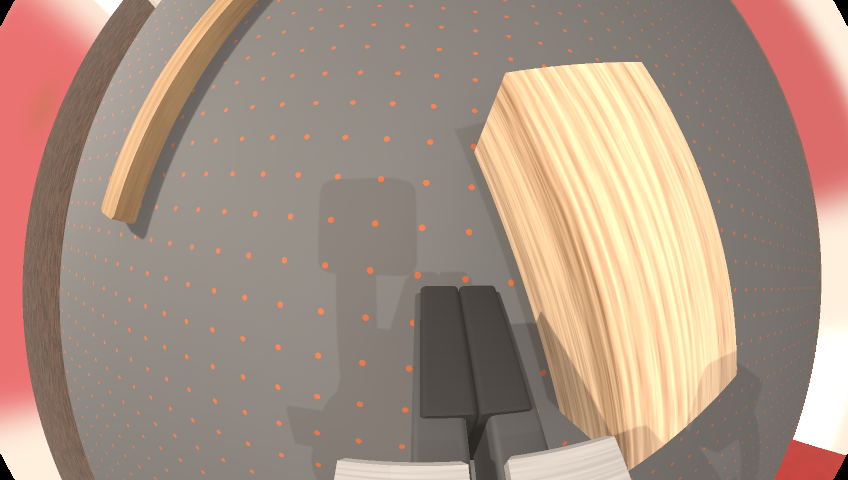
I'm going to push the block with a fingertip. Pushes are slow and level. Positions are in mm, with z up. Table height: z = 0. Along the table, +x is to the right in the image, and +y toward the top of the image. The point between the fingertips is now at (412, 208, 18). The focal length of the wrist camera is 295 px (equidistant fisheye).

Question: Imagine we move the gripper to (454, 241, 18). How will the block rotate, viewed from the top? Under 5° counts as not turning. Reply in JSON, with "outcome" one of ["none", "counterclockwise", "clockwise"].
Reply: {"outcome": "clockwise"}

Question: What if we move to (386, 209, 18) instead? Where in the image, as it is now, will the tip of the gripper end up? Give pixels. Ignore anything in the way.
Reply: (366, 314)
